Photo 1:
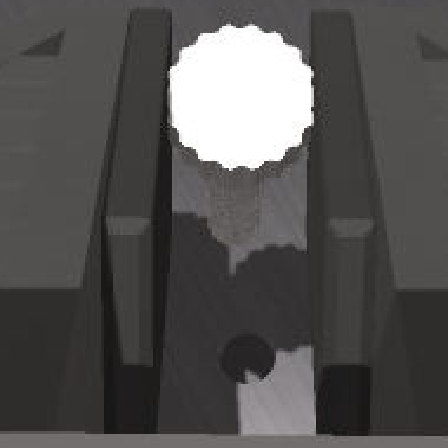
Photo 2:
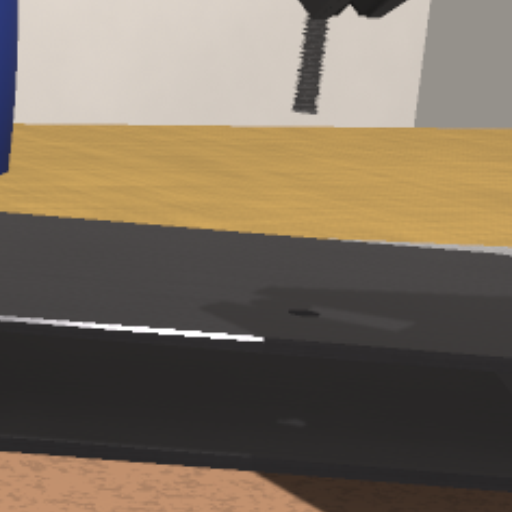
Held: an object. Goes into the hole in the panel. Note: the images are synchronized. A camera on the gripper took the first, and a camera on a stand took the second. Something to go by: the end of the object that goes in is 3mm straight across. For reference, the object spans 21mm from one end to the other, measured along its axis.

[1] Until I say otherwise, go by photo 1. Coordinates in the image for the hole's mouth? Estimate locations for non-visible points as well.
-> (247, 355)
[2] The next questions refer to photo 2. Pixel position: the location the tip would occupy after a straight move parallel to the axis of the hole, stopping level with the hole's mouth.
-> (282, 310)
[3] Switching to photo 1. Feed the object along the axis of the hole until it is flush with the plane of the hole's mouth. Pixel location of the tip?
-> (233, 321)
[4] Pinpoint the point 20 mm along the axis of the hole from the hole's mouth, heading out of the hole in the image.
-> (249, 270)
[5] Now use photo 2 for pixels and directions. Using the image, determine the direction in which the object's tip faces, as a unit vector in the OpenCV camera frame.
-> [-0.11, 0.93, 0.35]
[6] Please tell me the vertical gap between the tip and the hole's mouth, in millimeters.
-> 21.9
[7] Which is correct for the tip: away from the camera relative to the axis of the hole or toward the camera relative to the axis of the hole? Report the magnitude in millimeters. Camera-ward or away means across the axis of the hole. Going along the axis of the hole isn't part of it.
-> 0.0 mm
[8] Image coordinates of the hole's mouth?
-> (304, 313)
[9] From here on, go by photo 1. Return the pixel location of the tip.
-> (234, 221)
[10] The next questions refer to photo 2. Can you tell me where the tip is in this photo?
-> (304, 112)
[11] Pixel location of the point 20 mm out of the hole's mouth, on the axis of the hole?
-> (325, 131)
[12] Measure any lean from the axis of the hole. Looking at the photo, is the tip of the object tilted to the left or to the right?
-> To the left.
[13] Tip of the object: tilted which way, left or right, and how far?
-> 2° to the left
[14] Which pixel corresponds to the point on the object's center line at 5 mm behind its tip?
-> (311, 64)
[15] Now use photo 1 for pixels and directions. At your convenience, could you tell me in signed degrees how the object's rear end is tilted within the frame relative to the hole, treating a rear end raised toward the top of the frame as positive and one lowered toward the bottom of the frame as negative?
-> -2°
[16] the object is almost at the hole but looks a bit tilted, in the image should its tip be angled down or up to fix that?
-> its tip should be angled down.
